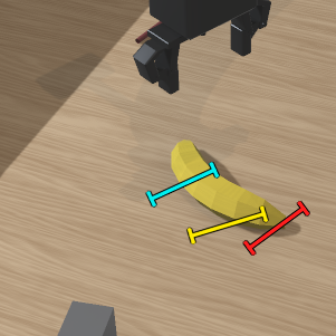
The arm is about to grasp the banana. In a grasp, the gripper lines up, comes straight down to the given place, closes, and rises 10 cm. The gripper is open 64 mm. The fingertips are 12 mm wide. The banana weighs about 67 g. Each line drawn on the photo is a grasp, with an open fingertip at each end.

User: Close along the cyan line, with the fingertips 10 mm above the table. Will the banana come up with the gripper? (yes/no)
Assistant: yes
